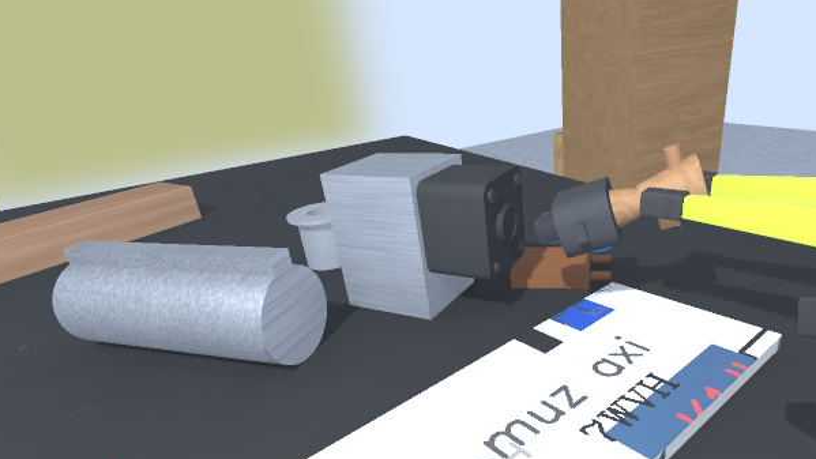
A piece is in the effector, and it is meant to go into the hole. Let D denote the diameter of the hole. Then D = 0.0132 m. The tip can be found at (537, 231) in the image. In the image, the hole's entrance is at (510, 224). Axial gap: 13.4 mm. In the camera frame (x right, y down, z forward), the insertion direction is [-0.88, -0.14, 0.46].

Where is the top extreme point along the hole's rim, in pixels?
(511, 207)
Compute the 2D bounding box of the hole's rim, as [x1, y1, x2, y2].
[503, 207, 516, 240]
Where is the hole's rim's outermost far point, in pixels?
(516, 224)
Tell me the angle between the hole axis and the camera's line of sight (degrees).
66
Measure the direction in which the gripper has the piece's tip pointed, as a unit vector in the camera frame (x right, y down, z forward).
[-0.90, 0.23, 0.38]
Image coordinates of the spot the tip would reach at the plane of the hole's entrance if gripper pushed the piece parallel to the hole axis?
(506, 229)
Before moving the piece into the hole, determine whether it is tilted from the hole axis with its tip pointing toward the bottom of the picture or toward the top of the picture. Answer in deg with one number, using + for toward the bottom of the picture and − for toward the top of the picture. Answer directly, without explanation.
21
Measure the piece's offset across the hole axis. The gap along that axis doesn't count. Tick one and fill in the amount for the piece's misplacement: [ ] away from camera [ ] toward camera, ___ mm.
Toward camera, 3 mm
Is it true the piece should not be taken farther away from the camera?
No
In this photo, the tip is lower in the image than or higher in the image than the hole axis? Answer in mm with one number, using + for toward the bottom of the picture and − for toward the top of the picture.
2
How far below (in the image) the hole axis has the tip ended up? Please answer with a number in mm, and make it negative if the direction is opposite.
2
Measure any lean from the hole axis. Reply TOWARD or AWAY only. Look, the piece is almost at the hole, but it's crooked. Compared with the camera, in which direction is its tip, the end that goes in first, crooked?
TOWARD
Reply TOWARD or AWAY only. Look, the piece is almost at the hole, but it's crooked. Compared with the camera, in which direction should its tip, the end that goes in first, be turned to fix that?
AWAY
